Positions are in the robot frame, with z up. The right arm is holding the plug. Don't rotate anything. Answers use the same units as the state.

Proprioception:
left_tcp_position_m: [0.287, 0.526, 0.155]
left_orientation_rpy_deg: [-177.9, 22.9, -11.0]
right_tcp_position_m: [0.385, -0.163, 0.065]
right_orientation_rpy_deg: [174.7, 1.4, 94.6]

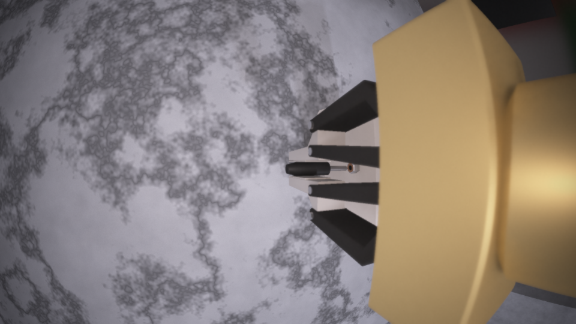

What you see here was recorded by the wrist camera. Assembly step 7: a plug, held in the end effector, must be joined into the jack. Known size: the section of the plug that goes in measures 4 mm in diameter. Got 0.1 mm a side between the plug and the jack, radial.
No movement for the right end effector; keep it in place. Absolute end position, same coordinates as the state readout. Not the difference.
[0.385, -0.163, 0.065]
